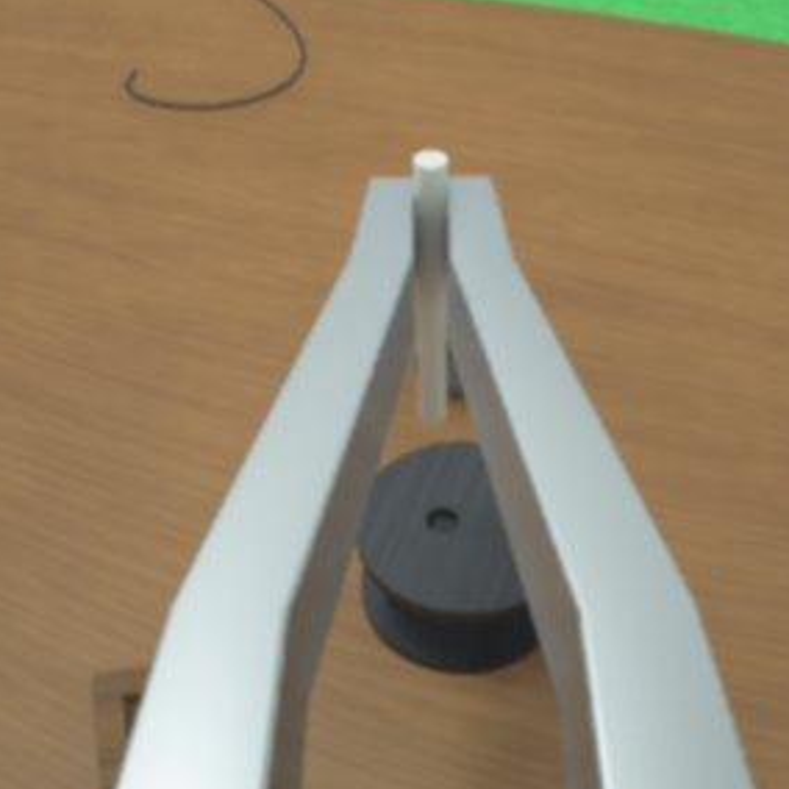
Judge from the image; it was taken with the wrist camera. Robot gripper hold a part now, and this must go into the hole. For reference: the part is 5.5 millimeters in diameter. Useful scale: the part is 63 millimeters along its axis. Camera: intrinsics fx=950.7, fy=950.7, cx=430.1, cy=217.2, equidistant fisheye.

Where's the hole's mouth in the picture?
(442, 518)

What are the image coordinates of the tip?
(432, 424)

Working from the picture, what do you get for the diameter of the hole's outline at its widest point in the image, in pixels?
32 px

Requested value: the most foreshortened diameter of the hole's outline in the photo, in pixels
25 px

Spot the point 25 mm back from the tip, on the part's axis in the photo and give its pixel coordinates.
(431, 333)

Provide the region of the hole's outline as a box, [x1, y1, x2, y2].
[427, 506, 458, 531]

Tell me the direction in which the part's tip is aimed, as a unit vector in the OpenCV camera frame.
[0.00, 0.83, 0.56]

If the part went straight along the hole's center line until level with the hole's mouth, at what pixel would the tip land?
(432, 514)

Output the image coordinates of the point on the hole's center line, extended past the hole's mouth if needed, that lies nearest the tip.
(443, 429)

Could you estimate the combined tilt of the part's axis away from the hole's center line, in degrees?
0°
